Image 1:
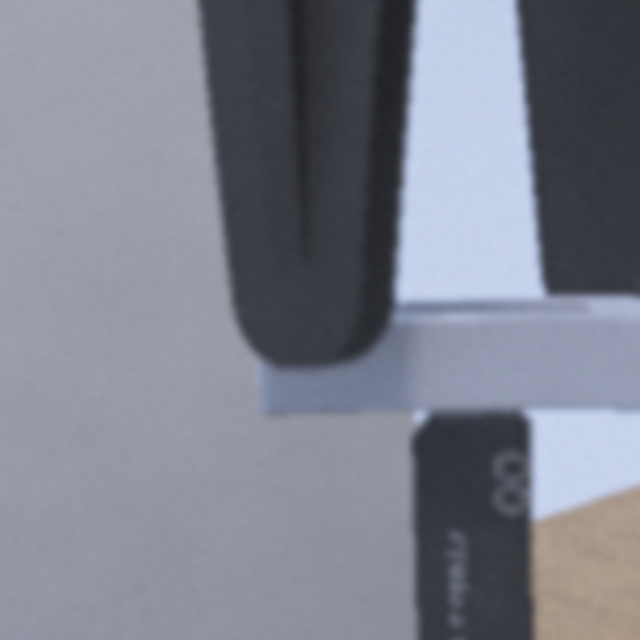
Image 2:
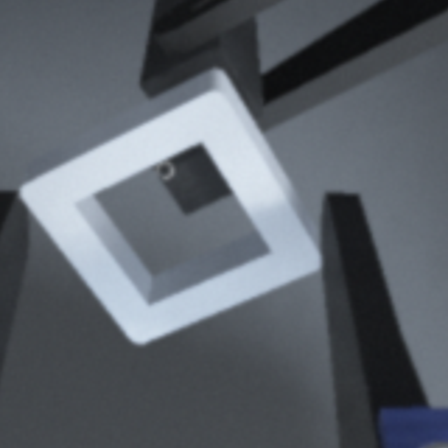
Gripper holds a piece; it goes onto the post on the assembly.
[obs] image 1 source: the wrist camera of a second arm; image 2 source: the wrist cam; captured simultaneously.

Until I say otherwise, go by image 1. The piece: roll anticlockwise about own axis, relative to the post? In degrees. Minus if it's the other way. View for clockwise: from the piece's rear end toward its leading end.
0
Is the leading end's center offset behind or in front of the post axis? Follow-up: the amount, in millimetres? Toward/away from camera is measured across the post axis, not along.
behind, 4 mm
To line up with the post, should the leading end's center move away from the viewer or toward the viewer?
toward
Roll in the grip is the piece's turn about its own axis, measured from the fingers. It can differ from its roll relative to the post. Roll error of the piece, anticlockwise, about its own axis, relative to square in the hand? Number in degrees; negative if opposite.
29
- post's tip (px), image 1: (474, 415)
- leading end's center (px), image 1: (472, 388)
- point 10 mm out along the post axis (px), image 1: (473, 300)
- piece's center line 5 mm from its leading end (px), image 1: (471, 332)
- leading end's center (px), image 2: (176, 200)
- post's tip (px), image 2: (197, 181)
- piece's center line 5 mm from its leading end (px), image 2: (174, 219)
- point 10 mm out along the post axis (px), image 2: (195, 219)
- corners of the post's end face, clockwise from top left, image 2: (161, 172), (207, 150), (233, 190), (187, 211)
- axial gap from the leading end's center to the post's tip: 2 mm
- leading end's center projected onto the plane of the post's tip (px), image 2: (176, 193)
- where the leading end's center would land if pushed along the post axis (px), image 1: (472, 409)
